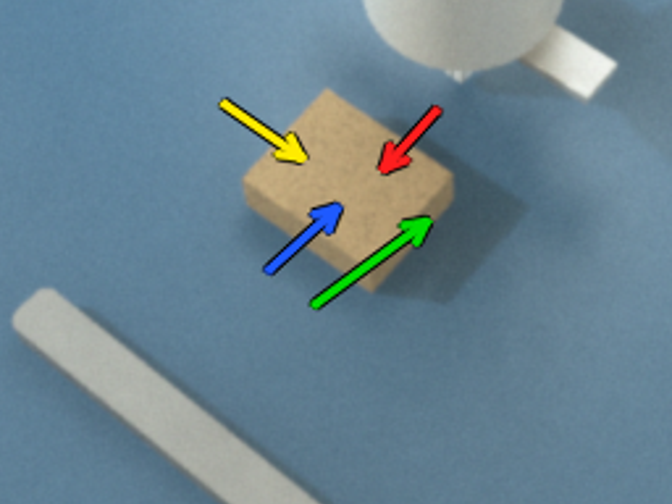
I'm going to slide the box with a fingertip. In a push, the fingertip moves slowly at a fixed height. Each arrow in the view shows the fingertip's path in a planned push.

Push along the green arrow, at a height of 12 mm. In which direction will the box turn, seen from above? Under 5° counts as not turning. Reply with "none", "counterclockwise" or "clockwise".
counterclockwise
